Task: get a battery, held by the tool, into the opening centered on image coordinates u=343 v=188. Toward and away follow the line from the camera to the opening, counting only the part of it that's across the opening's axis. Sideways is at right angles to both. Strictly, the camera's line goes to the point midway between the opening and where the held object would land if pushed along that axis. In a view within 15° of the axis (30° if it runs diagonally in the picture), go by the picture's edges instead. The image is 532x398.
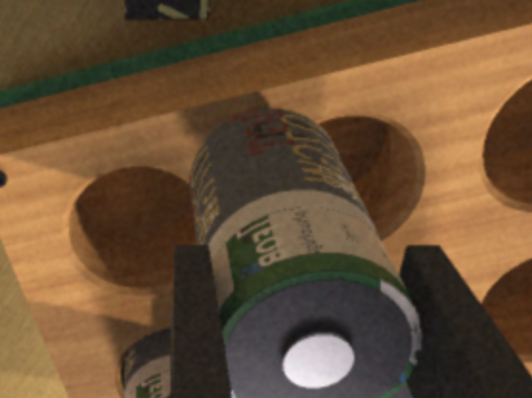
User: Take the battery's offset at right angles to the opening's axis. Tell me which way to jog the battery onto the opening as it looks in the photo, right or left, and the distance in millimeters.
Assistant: Right, 15.7 millimeters
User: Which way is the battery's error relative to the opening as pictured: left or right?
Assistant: Left
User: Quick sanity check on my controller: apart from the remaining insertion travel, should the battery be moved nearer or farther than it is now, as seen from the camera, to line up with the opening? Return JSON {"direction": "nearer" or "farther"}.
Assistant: {"direction": "farther"}
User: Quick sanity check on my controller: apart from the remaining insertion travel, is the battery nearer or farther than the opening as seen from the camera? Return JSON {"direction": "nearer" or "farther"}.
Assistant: {"direction": "nearer"}
